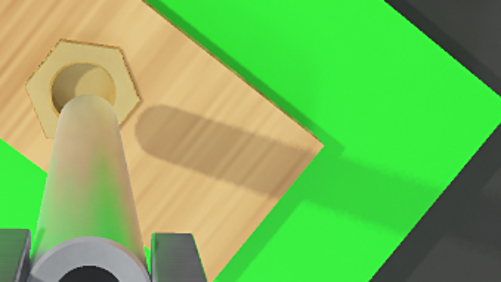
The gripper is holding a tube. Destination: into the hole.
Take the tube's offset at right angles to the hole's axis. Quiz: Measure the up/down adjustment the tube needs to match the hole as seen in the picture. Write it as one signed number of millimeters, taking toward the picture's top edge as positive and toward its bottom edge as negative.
+1.2 mm

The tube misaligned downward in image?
Yes

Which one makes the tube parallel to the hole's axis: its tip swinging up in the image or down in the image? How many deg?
6° up
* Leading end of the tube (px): (88, 124)
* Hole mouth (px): (82, 93)
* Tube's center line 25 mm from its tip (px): (88, 142)
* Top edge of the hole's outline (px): (82, 63)
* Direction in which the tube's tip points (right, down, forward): [-0.07, 0.00, 1.00]
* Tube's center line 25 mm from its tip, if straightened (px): (88, 155)
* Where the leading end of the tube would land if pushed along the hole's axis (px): (87, 97)
